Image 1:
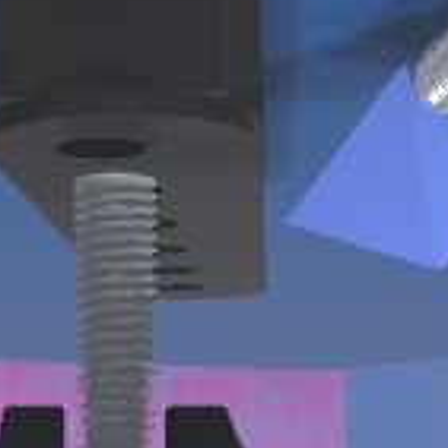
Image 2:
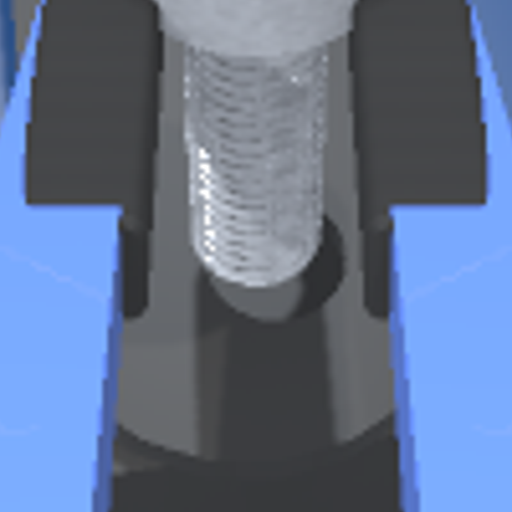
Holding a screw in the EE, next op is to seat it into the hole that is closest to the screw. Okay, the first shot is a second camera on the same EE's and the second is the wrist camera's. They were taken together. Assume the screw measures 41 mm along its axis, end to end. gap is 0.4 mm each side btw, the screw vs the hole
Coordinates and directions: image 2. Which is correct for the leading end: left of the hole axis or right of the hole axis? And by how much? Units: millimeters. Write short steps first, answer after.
Leading end at x=256, y=231, hole at x=276, y=257
Gap along the axis ≈ 3.7 mm
Pushed straight in, it lands at x=256, y=258
Its miss has a component of 20.2 px left
Scale that way ≈ 13.12 px/mm
Offset = 20.2 / 13.12 = 1.5 mm
=> left, 1.5 mm

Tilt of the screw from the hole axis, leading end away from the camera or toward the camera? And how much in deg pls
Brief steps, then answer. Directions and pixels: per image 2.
If it were straight, the screw would be seen about 32° from end-on
It's seen about 33° from end-on
Its rear end leans 33 - 32 = 1° away from the camera, so its leading end points toward the camera
=> toward, 1 degree
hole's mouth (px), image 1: x=101, y=148
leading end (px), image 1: x=115, y=179
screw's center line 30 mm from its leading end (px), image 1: x=115, y=434
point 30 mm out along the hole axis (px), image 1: x=102, y=402
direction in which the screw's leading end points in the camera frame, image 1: [0.00, -1.00, 0.06]
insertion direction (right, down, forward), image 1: [0.00, -1.00, 0.08]
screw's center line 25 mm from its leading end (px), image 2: x=255, y=23
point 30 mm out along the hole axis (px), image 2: x=279, y=15
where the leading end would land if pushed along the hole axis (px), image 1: x=114, y=148
